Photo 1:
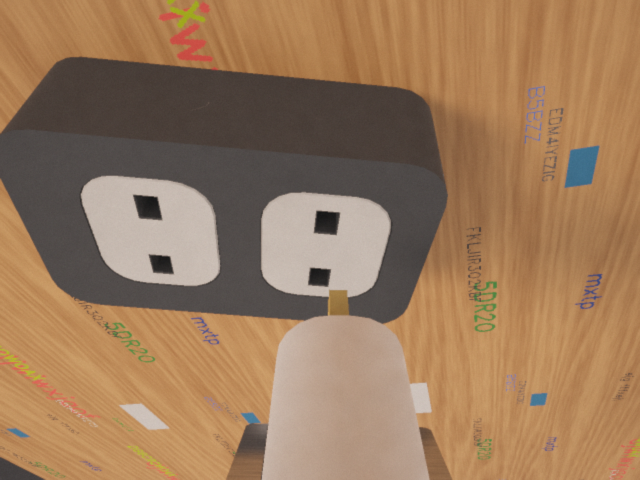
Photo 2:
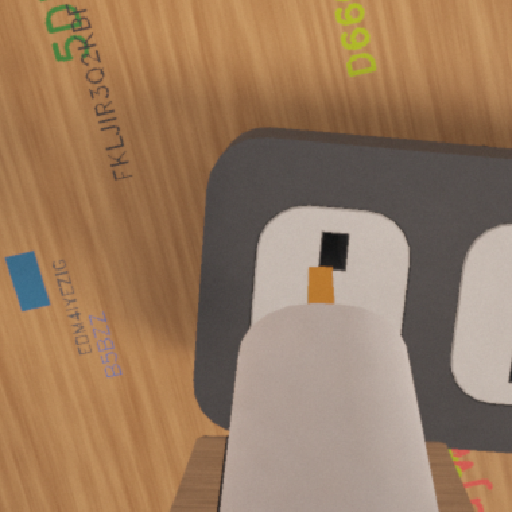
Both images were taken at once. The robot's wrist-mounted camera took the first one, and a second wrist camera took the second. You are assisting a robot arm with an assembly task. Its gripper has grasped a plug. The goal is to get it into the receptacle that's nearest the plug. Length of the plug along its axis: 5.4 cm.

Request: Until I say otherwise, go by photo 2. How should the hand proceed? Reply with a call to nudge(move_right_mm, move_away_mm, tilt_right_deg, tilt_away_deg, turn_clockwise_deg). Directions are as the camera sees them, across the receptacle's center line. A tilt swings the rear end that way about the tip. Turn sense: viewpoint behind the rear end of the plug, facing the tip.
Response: nudge(3.2, 3.4, 5, -19, 4)
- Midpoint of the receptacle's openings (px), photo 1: (322,251)
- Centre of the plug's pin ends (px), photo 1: (335,338)
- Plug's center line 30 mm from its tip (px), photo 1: (338,445)
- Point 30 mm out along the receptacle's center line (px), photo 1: (318,353)
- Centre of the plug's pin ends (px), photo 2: (316,331)
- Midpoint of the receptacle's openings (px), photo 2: (328,301)
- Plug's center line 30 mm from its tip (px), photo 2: (321,476)
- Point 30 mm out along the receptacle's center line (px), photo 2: (341,359)
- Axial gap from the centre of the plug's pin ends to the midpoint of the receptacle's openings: 24 mm
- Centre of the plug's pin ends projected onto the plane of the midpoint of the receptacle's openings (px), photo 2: (310,288)
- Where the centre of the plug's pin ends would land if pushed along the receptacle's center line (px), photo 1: (336,259)
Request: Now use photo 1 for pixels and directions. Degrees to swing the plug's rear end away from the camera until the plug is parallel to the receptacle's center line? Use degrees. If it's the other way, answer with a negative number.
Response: 19
